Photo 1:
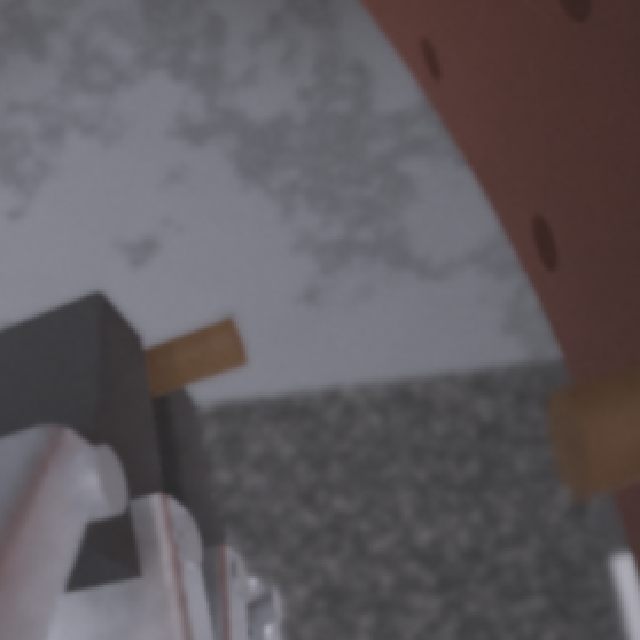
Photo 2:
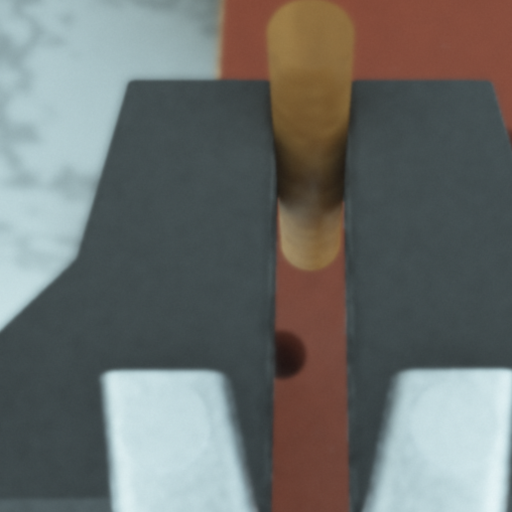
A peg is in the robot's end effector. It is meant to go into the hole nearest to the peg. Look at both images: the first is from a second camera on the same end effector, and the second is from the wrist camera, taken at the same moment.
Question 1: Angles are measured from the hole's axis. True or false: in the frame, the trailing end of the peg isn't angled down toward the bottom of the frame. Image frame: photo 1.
False

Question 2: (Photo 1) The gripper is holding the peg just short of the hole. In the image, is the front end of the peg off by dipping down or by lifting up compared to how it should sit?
up

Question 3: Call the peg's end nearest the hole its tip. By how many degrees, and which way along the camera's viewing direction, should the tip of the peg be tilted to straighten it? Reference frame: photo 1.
5° away from the camera

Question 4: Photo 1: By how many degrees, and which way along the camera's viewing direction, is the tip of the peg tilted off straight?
5° toward the camera

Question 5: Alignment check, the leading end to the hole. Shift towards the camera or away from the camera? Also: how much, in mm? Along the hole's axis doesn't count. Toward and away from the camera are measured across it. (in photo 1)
Away, 0.1 mm
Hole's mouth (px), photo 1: (544, 242)
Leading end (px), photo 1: (238, 341)
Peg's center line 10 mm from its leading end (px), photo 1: (149, 372)
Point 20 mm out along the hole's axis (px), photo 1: (367, 296)
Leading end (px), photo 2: (310, 242)
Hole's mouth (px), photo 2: (281, 354)
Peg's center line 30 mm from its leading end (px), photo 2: (310, 35)
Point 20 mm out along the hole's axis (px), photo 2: (298, 293)
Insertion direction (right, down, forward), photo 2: [-0.13, 0.48, 0.87]
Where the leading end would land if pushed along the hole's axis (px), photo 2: (279, 359)
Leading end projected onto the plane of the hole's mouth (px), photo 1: (547, 249)

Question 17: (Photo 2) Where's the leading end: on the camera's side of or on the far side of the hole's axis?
Camera's side
